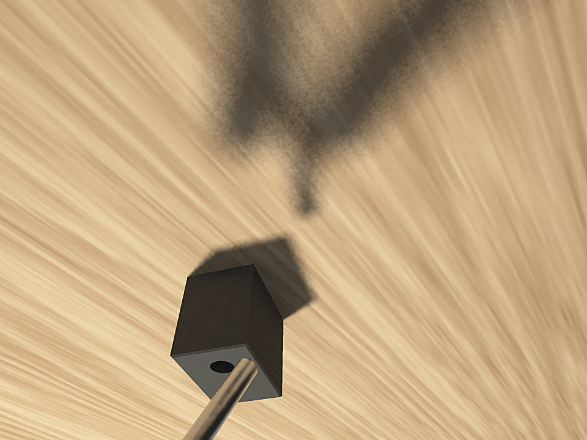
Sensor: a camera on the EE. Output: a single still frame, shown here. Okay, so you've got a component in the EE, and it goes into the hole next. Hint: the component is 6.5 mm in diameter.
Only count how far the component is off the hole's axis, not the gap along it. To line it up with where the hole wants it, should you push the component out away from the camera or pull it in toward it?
Push out
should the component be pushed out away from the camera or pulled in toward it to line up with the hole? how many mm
pushed out away from the camera, 20.6 mm
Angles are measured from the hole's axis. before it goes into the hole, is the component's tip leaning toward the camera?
no
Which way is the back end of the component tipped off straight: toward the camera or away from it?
The back end is tipped toward the camera.
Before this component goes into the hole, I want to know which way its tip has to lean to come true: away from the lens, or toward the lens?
Toward the lens
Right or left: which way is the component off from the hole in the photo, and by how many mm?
Right, 8.8 mm
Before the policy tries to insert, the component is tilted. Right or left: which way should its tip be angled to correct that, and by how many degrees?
Left, 26 degrees
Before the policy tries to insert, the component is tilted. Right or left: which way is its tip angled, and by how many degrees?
Right, 26 degrees
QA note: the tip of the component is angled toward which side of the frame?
Right
